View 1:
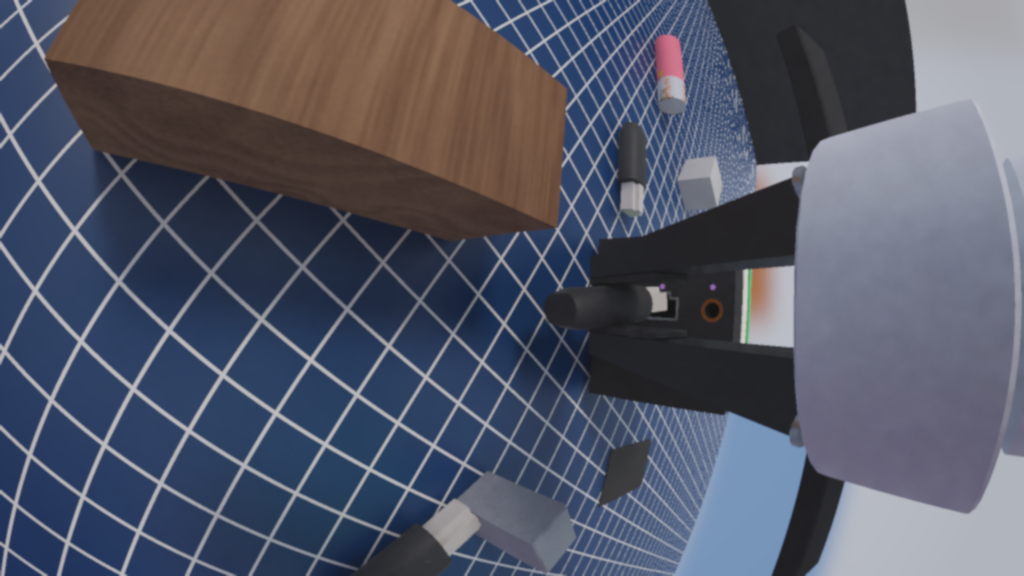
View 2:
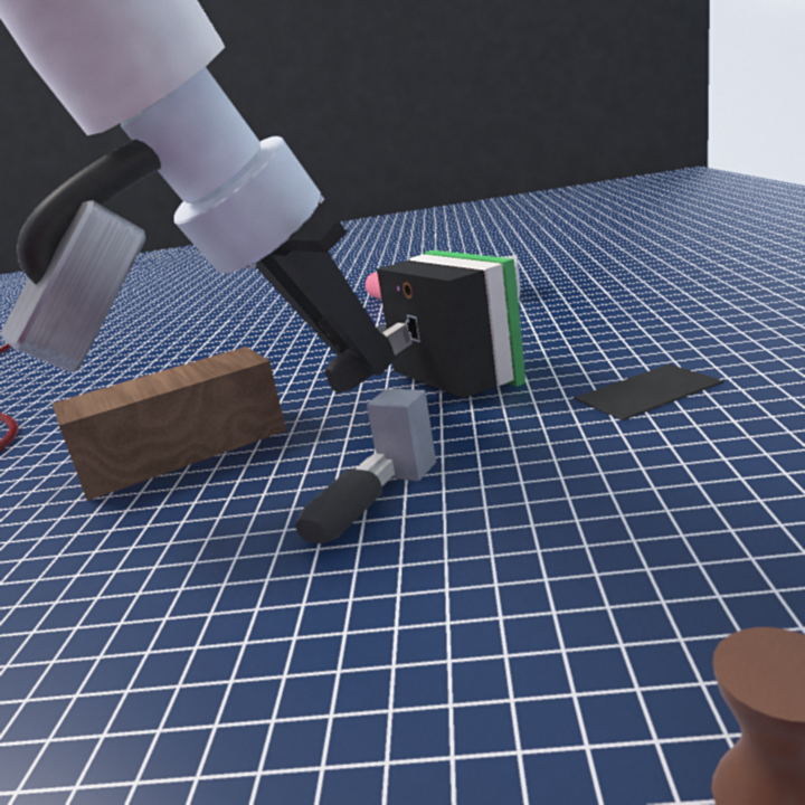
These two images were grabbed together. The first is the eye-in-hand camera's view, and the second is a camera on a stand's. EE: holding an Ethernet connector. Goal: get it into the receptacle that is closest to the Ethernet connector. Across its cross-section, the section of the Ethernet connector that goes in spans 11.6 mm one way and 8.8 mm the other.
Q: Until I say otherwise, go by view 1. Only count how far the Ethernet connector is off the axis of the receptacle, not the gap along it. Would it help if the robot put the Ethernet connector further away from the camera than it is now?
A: No
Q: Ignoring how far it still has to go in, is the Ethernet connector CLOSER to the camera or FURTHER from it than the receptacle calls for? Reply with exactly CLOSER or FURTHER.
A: FURTHER
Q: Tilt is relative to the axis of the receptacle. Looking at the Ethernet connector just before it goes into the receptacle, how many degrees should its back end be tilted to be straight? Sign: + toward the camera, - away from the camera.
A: +10°
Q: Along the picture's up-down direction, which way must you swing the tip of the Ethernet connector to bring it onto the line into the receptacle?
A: Downward
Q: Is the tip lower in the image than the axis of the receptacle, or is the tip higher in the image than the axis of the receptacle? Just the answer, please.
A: Higher
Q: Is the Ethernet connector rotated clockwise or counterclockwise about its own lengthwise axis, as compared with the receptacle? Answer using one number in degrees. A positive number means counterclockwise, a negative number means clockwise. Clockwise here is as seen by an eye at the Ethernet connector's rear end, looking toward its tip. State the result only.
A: 1
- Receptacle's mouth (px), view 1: (661,308)
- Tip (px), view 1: (654,301)
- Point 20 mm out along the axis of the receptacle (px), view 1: (642,305)
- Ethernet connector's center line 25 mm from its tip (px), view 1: (615,304)
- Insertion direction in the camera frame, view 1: [0.68, 0.09, 0.73]
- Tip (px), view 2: (405,332)
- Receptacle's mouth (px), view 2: (413,328)
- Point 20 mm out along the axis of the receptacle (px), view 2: (381,339)
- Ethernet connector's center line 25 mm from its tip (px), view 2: (371,355)
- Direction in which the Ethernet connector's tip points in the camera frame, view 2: [0.71, -0.52, 0.47]
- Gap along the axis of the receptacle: 0.004 m
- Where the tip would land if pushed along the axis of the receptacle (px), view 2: (411,330)
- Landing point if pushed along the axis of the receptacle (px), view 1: (657,302)
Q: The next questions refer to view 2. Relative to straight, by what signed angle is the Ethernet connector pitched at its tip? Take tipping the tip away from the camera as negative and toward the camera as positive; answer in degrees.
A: -4°
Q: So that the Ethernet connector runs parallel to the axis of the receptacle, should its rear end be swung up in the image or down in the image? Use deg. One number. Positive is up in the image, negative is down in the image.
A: 13
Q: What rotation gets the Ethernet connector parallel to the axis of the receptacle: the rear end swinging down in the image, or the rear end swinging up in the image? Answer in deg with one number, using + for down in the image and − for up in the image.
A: -13
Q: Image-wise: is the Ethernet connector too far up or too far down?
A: Too far down
